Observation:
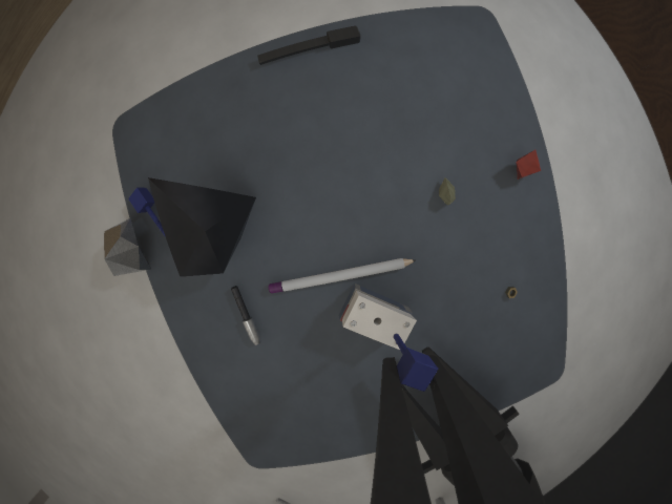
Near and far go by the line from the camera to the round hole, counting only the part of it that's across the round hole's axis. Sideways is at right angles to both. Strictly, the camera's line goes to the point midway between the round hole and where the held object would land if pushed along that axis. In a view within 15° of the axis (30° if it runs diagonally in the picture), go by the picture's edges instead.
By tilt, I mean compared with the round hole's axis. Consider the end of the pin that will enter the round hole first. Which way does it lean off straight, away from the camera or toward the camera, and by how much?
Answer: Away from the camera, 2°

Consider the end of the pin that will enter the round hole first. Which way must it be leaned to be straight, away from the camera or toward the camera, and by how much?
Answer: Toward the camera, 2°

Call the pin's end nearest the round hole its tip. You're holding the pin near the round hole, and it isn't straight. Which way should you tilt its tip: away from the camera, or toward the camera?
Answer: toward

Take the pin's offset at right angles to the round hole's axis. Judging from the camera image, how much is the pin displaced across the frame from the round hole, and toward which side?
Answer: 6.0 mm toward the right

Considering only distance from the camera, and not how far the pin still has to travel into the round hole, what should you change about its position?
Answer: Move it closer to the camera

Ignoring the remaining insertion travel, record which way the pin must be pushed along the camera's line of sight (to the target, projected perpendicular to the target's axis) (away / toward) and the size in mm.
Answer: Toward, 11.6 mm

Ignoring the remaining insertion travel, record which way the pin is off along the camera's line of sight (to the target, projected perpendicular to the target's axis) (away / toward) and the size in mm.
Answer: Away, 11.6 mm
